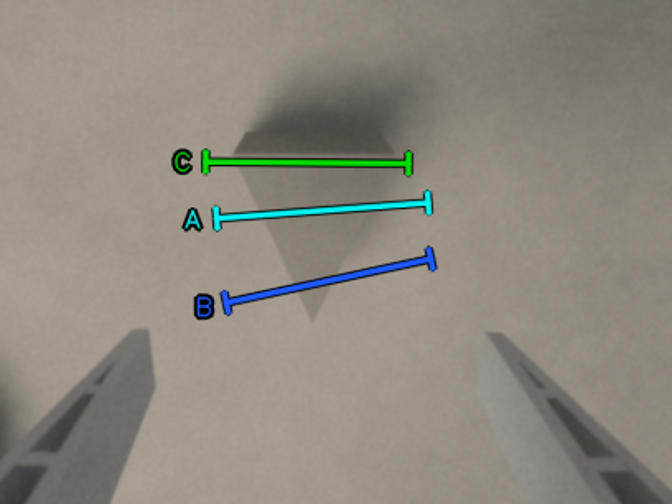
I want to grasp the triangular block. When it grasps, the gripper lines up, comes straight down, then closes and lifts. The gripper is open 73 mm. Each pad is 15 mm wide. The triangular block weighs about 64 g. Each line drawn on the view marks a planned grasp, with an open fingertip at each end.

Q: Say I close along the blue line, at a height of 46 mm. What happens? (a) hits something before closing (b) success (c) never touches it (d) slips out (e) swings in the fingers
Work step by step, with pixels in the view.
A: Open fingertips: [226, 302] and [430, 258]
Way in: clear.
Between the pads: nothing. They close 3 mm short of it.
Answer: c
